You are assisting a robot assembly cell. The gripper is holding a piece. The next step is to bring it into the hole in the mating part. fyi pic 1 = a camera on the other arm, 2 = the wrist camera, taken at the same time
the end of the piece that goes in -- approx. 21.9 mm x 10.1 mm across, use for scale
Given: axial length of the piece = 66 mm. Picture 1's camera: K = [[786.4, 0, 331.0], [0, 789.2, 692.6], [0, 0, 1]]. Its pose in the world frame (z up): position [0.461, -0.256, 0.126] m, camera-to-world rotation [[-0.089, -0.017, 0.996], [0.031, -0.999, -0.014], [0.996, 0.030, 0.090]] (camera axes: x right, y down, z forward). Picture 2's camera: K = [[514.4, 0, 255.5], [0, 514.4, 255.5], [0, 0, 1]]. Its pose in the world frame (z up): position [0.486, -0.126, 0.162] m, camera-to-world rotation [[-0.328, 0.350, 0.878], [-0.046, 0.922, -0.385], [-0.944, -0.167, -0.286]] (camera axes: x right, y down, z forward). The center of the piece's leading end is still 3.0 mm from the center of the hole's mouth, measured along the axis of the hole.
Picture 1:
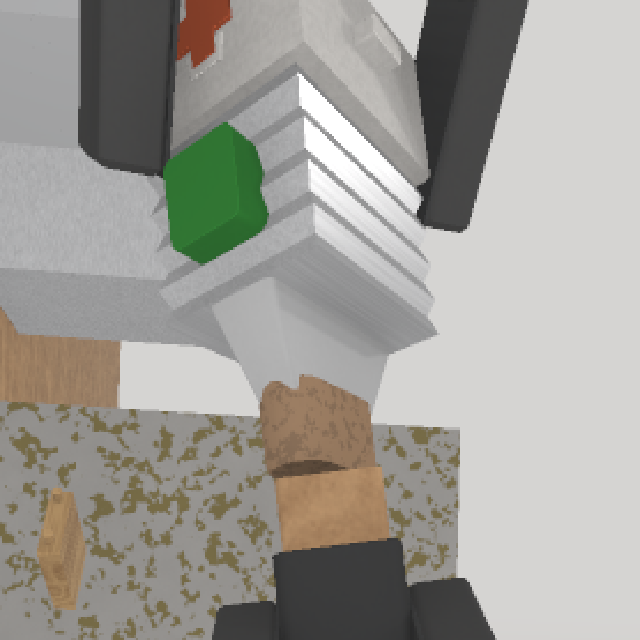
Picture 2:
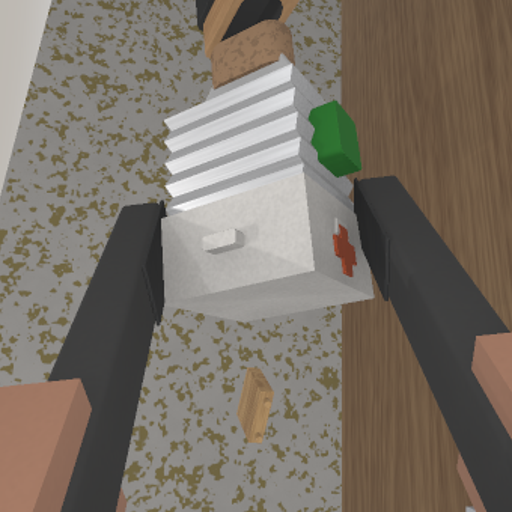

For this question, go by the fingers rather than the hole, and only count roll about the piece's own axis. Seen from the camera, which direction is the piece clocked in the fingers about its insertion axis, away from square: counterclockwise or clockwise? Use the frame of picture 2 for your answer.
counterclockwise

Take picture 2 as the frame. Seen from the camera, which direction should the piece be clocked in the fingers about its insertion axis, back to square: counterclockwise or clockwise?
clockwise

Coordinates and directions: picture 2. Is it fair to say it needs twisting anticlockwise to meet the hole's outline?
Yes

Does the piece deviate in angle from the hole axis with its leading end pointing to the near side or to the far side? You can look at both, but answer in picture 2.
near side

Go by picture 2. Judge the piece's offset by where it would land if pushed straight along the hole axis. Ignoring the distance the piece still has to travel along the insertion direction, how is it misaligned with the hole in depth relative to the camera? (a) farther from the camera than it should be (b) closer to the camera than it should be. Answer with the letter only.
a

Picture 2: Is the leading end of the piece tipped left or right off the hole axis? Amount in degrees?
1° right
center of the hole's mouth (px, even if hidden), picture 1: [330, 494]
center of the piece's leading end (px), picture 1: [324, 477]
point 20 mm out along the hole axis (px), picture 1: [314, 359]
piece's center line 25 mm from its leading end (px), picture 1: [306, 315]
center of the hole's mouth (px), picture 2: [250, 28]
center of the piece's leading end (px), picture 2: [250, 43]
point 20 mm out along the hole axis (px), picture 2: [257, 95]
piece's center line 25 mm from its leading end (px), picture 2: [257, 131]
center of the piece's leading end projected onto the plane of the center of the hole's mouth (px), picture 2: [249, 34]
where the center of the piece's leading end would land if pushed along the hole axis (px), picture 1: [327, 497]

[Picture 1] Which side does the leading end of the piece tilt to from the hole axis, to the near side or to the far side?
near side
